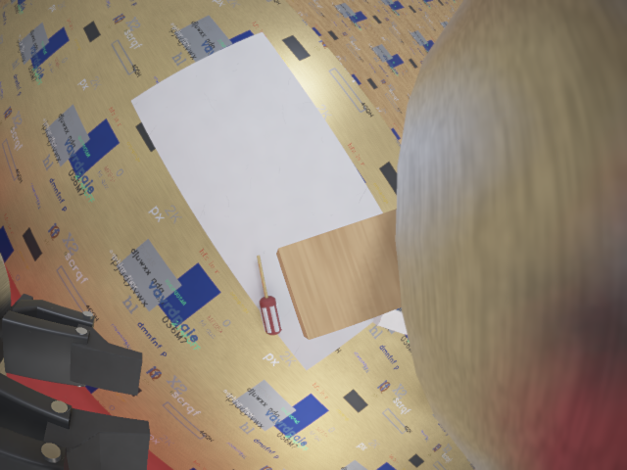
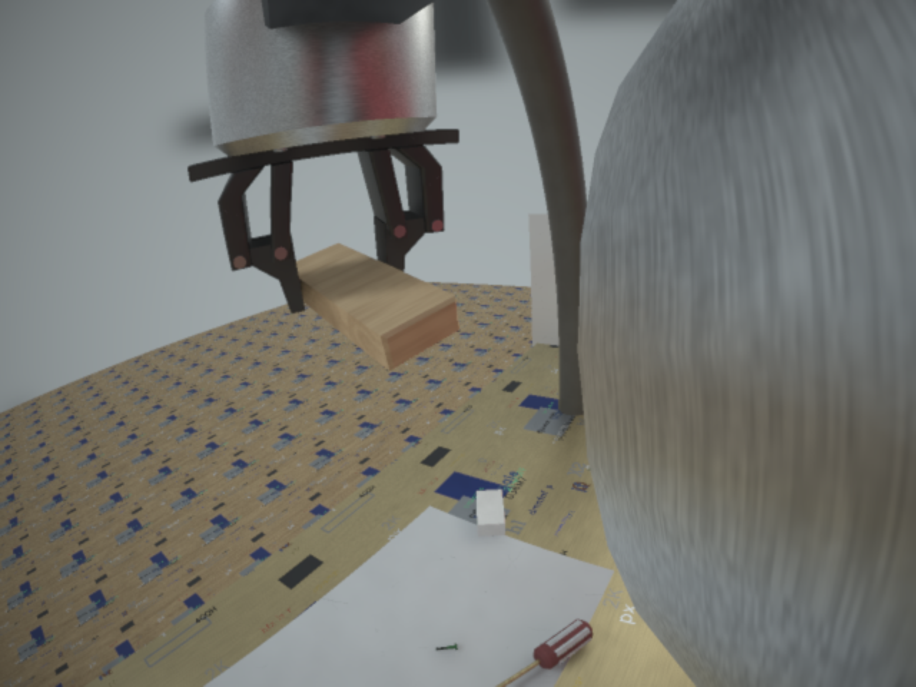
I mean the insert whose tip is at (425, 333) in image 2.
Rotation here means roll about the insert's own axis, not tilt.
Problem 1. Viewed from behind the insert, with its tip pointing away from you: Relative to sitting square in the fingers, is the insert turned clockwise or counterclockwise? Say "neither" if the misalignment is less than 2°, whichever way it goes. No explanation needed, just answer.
clockwise

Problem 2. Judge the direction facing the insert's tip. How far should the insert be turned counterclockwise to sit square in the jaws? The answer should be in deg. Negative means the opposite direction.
-7

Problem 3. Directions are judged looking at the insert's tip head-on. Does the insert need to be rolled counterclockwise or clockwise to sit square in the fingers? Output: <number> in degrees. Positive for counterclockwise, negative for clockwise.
-7
